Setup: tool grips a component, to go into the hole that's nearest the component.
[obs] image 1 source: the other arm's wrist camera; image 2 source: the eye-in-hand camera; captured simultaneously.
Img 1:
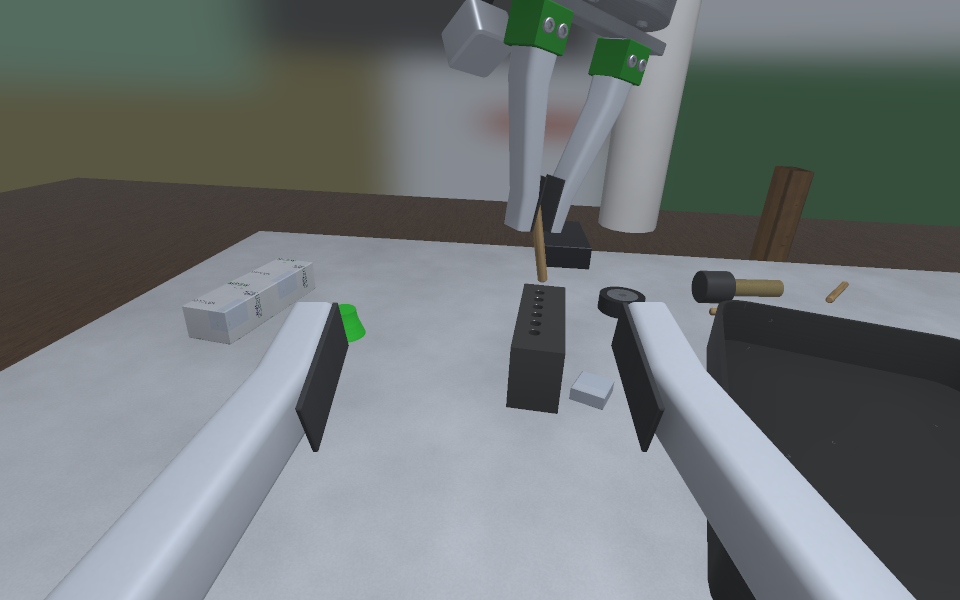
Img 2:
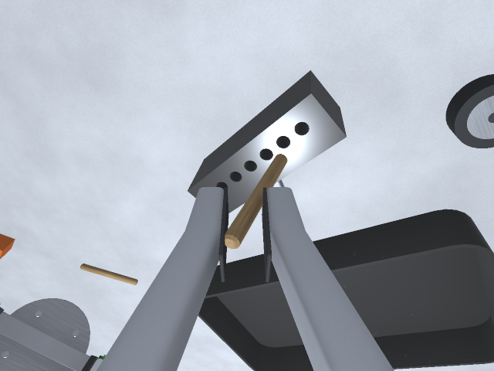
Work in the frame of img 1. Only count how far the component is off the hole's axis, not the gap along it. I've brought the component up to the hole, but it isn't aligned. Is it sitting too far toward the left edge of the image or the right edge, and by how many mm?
The right edge, 1.3 mm

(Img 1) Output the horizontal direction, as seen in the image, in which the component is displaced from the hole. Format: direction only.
right

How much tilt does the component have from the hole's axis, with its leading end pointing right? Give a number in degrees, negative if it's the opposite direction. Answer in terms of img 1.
10

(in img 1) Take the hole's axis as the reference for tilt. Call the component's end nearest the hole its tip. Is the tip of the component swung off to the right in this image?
Yes.

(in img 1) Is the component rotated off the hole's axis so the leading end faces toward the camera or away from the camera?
away

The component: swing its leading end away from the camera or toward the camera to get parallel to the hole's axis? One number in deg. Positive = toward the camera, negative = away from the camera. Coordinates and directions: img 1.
7
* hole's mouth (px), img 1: [538, 299]
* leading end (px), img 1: [542, 280]
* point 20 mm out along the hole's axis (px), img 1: [541, 266]
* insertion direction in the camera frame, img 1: [-0.04, 0.91, 0.40]
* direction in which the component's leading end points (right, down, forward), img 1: [0.15, 0.86, 0.48]
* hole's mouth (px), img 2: [283, 142]
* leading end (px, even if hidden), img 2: [281, 158]
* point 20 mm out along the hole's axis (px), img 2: [280, 165]
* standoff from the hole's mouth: 0.0118 m
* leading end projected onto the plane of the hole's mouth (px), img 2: [283, 145]
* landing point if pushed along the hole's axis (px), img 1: [540, 300]

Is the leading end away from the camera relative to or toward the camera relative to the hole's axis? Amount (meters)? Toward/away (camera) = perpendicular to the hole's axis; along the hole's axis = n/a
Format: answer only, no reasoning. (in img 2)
0.0016 m away

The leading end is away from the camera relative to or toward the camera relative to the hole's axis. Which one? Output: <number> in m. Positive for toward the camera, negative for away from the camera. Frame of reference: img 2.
-0.0016
